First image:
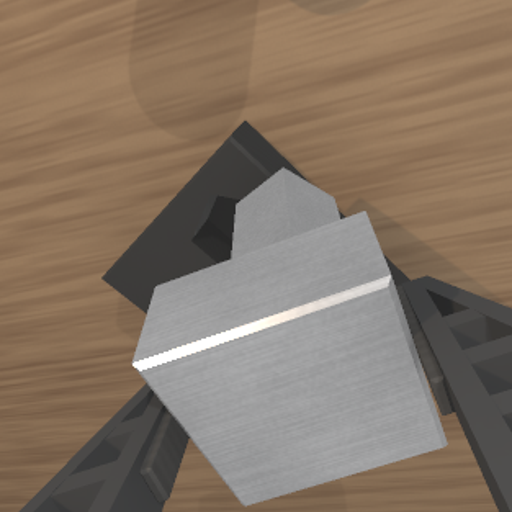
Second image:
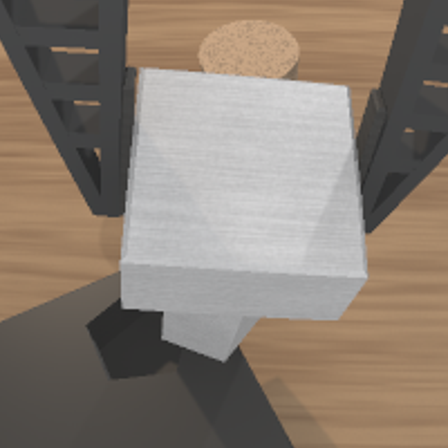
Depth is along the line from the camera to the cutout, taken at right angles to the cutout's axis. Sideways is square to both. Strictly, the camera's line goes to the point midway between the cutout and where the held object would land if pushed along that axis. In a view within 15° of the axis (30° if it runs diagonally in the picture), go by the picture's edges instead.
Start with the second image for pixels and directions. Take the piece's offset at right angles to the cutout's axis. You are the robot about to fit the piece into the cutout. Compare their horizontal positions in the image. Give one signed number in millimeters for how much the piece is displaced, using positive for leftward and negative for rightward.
-19.2 mm
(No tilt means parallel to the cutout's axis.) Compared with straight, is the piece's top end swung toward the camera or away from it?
The top end is swung toward the camera.
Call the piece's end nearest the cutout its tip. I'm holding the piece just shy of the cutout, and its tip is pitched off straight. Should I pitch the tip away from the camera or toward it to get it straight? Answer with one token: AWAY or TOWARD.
TOWARD
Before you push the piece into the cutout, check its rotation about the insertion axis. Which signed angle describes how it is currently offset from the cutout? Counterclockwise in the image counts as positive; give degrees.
-26°
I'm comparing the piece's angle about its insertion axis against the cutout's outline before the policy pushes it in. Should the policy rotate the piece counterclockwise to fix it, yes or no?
Yes.
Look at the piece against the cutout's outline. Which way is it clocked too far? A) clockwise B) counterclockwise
A
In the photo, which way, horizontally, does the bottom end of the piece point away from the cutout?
Left
